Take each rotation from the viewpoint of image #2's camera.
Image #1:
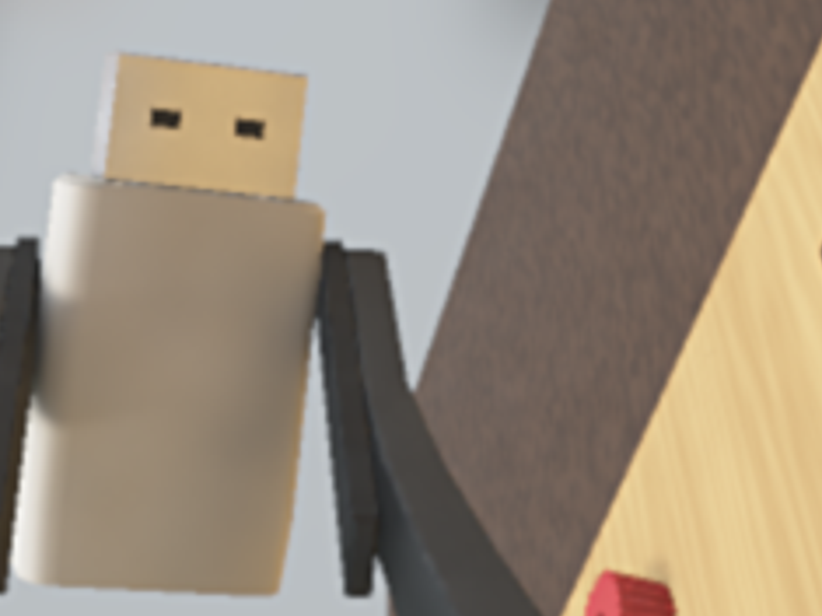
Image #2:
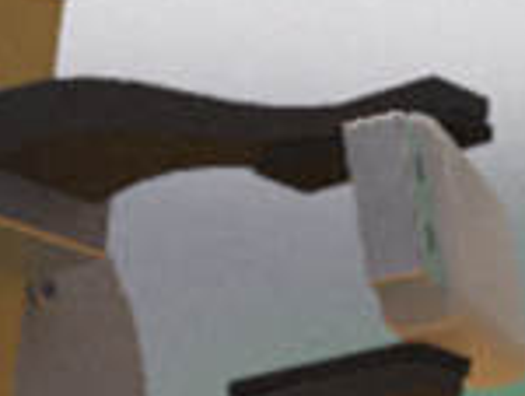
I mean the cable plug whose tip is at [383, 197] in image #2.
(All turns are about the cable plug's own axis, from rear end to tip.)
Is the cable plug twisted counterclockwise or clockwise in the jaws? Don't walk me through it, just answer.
counterclockwise
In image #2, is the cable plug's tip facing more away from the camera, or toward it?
toward
